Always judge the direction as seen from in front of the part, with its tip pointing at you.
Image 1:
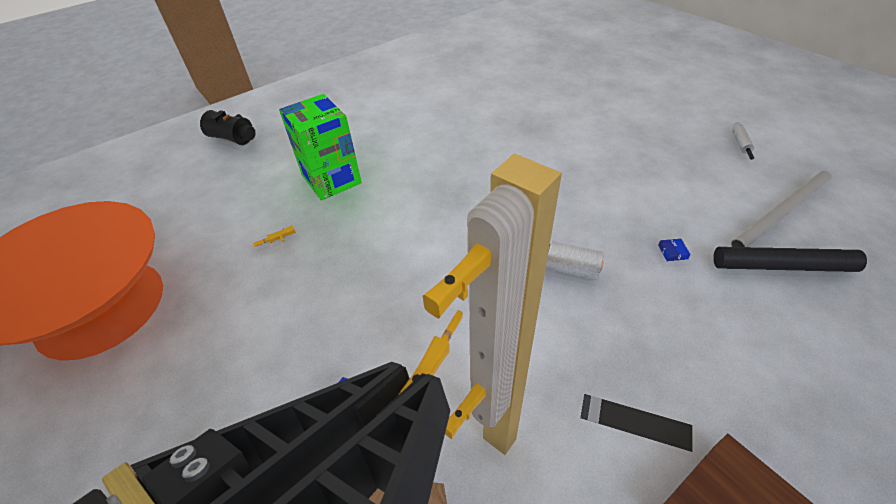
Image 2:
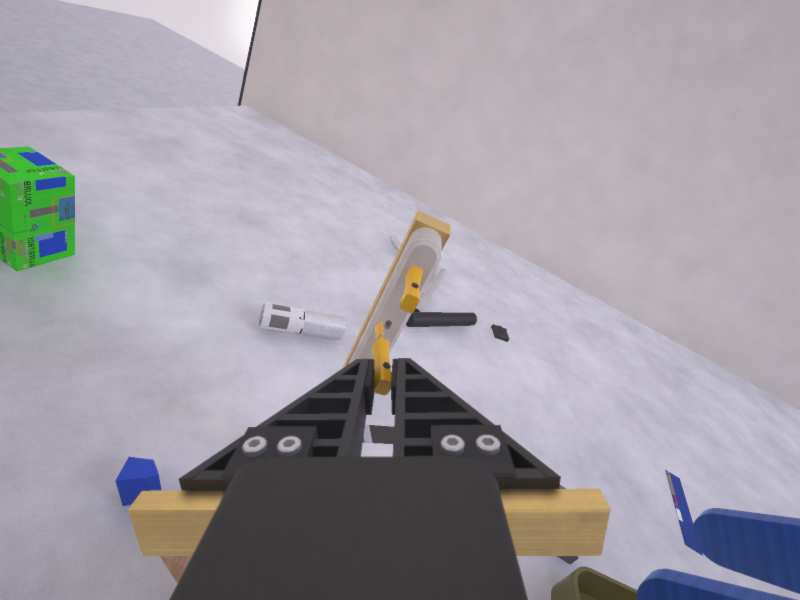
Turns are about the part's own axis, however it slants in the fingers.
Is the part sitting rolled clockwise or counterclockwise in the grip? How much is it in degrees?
Counterclockwise, 29 degrees
